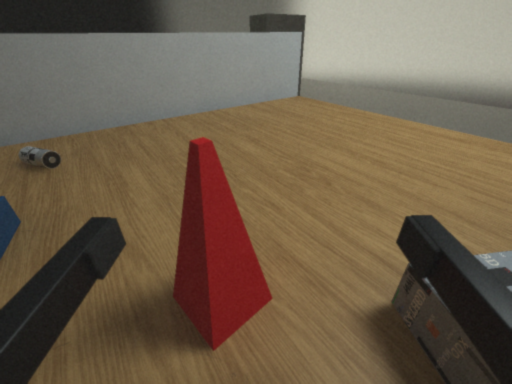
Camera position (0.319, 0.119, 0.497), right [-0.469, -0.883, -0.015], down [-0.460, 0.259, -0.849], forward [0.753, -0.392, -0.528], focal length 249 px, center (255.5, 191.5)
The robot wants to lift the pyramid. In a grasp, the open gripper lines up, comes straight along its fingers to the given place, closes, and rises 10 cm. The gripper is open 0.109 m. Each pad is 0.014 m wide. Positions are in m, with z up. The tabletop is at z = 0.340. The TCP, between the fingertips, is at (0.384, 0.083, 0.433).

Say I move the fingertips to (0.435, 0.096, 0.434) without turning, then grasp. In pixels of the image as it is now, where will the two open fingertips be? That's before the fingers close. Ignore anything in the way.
(89, 180) and (297, 178)

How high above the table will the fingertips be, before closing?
0.094 m

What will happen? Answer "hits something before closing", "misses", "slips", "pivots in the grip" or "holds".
holds

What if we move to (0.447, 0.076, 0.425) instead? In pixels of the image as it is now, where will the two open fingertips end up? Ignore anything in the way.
(132, 177) and (310, 176)

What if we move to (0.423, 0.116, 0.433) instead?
(40, 204) and (276, 203)

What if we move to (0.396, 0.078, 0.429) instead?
(136, 218) and (382, 217)

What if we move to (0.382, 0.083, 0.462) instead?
(96, 166) and (431, 163)

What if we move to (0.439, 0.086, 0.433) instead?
(111, 175) and (307, 174)

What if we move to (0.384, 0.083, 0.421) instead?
(130, 251) and (392, 250)

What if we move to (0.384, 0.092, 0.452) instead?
(77, 194) and (400, 191)
